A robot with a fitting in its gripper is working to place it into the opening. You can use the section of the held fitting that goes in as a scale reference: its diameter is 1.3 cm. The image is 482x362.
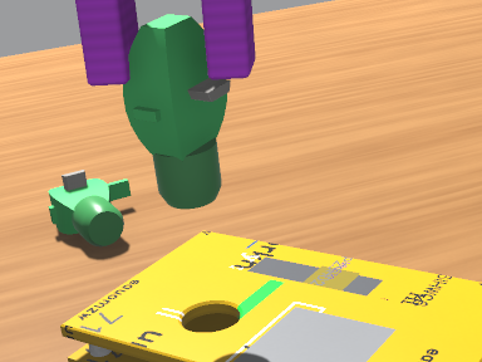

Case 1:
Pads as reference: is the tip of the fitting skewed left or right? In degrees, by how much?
Right, 1°
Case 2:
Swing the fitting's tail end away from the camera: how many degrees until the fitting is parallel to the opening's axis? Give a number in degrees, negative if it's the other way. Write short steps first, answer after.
If it were straight, the fitting would be seen about 69° from end-on
It's seen about 65° from end-on
Its tail end leans 69 - 65 = 4° closer to the camera, so its tip points farther from the camera
Answer: 4
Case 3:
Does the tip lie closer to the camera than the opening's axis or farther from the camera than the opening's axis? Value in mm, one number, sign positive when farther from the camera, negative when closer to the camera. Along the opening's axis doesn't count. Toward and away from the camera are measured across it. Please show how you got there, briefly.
Tip at (191, 197), opening at (210, 316)
Gap along the axis ≈ 29.5 mm
Pushed straight in, it lands at (209, 321)
Its miss has a component of 5.7 px closer to the camera
Scale that way ≈ 2.2 px/mm
Offset = 5.7 / 2.2 = 2.6 mm
Answer: -2.6
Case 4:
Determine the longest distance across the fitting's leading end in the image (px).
51 px
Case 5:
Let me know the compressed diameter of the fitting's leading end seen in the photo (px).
22 px
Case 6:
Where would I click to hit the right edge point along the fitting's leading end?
(217, 194)
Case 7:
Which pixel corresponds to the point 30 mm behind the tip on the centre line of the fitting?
(170, 53)
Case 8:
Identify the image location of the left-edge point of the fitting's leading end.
(166, 200)
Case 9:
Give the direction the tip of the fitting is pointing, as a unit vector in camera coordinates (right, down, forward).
[0.08, 0.85, 0.52]
